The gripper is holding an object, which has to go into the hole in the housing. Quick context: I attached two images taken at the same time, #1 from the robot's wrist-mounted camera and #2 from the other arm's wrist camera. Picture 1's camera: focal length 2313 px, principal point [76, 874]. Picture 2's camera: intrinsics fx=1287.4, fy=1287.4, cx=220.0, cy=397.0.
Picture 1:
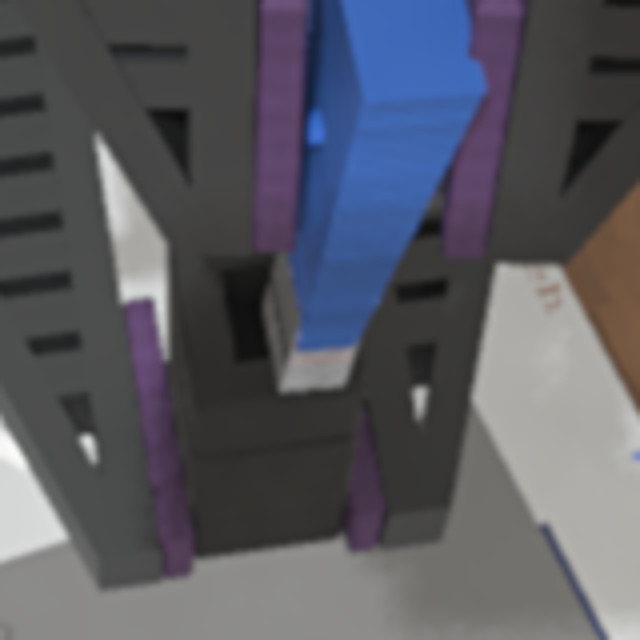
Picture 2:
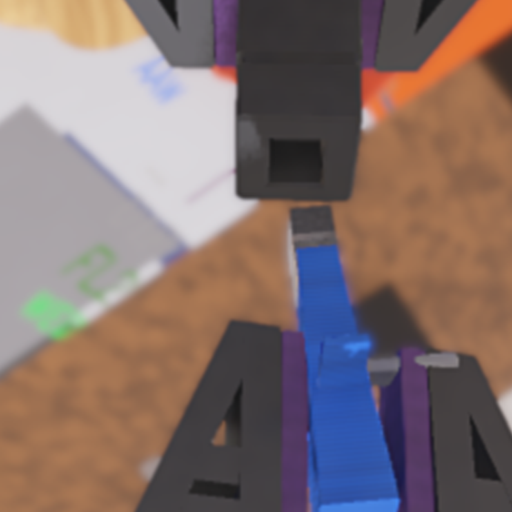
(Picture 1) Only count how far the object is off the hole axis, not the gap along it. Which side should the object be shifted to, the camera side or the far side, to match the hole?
The far side, 4.4 mm.

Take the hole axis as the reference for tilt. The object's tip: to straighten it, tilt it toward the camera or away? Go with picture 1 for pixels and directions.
Away, by 5°.

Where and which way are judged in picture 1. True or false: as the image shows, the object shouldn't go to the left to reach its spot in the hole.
False

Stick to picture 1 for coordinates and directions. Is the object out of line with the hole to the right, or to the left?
right

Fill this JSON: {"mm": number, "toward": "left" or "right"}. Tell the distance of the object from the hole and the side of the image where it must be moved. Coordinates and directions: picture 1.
{"mm": 2.5, "toward": "left"}

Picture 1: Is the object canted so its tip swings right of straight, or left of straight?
Left

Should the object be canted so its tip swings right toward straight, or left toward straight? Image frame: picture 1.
Right

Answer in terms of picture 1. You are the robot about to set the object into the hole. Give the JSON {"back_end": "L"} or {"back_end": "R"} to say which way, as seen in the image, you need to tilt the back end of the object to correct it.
{"back_end": "L"}

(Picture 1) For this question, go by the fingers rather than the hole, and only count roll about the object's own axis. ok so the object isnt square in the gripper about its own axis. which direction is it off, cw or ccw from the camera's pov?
ccw
